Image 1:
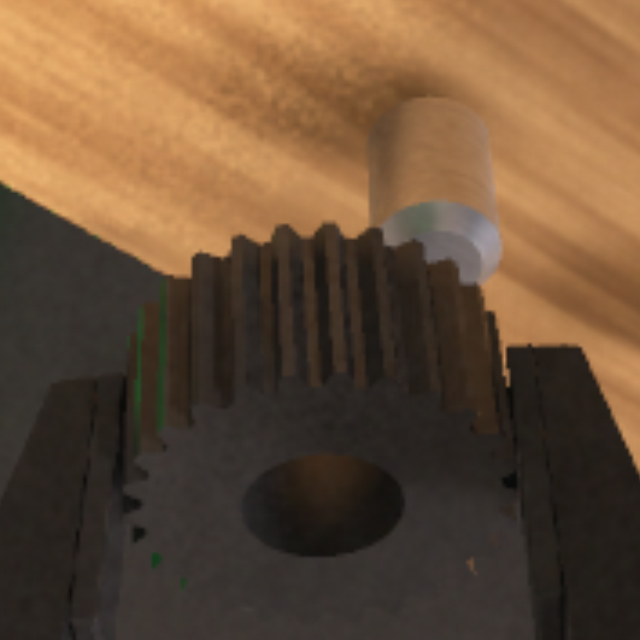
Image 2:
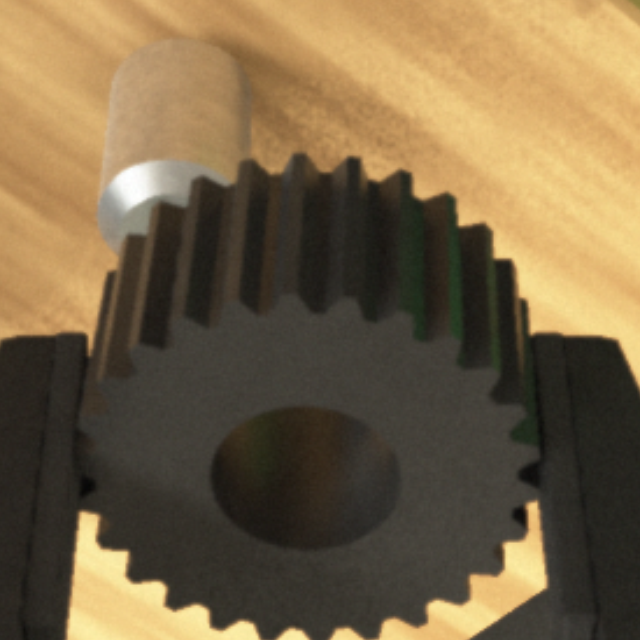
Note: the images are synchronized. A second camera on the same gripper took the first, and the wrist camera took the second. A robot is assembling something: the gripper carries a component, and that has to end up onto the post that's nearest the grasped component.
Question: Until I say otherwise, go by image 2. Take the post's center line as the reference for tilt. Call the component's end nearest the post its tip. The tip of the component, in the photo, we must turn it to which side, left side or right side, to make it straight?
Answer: left

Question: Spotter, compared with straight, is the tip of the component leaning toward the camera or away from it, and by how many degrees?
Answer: Away from the camera, 5°

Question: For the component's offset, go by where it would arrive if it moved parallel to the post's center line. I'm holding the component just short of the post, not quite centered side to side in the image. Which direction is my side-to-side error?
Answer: Rightward.

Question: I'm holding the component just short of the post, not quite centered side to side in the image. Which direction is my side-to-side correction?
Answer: Leftward.

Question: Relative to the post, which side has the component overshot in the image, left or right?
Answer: Right
